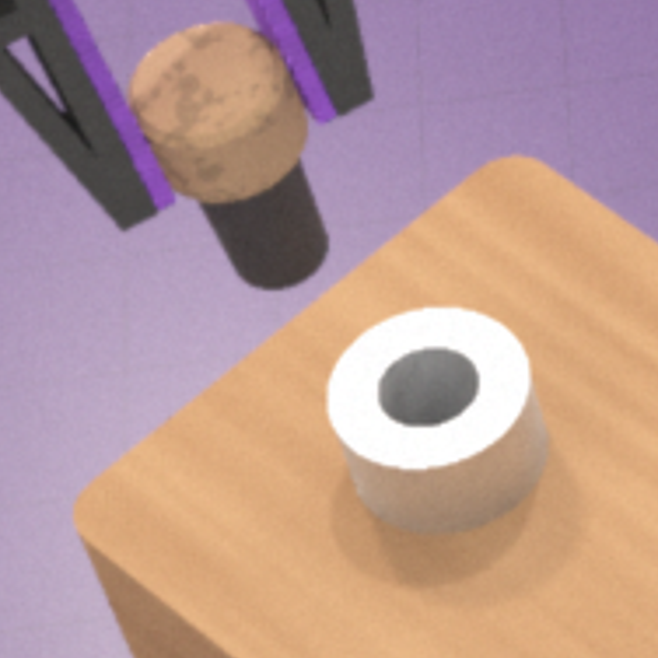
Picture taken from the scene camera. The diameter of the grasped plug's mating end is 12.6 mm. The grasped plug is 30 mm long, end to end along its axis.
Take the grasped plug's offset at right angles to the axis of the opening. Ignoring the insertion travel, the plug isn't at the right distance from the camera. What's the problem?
It's too close to the camera.

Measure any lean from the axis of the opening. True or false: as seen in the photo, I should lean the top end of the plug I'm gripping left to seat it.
False

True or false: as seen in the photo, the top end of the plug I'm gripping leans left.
True

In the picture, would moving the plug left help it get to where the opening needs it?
No

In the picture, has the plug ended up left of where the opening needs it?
Yes

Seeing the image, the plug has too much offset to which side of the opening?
The left

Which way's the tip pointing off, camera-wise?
Away from the camera.

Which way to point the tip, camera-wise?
Toward the camera.

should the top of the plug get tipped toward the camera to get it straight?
no
